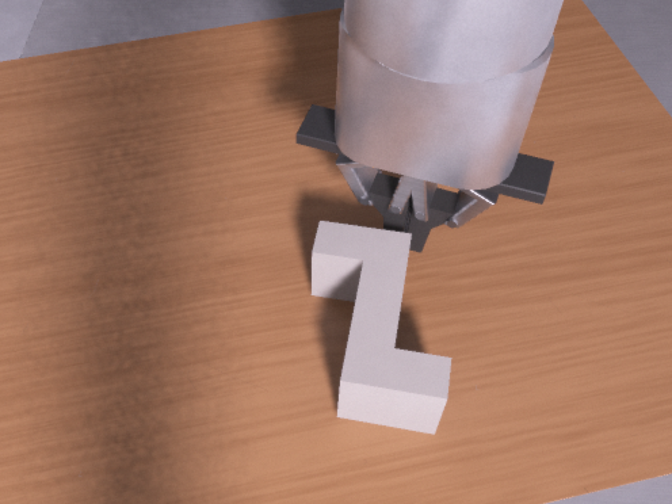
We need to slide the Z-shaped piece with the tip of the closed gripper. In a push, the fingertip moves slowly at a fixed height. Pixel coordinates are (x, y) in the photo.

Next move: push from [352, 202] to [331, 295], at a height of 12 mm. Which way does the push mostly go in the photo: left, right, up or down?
down

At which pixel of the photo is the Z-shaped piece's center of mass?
[375, 323]

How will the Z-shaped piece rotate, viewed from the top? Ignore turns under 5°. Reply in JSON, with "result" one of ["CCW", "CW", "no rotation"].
{"result": "CCW"}
